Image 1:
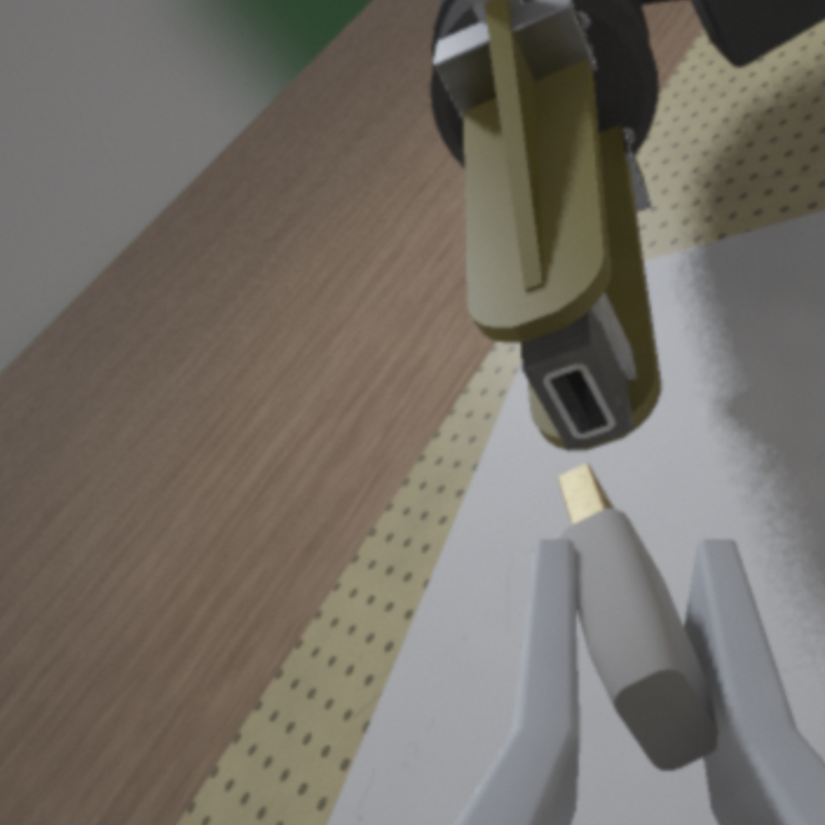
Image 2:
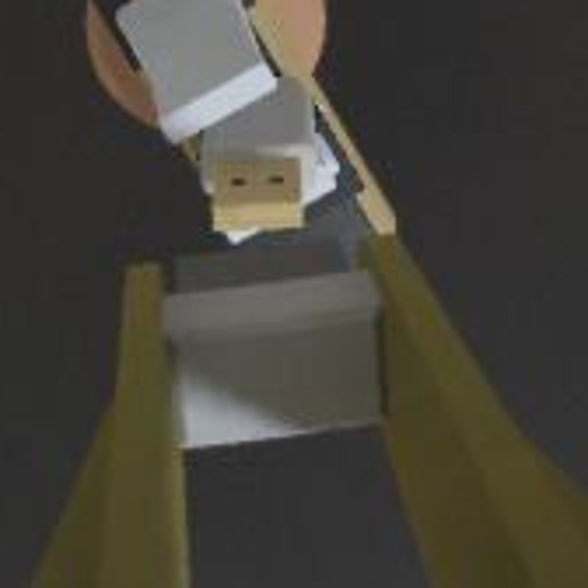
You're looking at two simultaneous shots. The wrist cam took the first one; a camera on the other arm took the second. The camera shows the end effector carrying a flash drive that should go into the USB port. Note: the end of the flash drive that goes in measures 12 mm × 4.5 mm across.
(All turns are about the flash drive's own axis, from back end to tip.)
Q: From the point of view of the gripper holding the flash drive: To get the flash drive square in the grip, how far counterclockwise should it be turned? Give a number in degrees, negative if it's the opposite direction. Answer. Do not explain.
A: -26.4
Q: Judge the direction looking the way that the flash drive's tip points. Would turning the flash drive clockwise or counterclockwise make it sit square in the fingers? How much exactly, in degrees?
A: 26.4 degrees clockwise
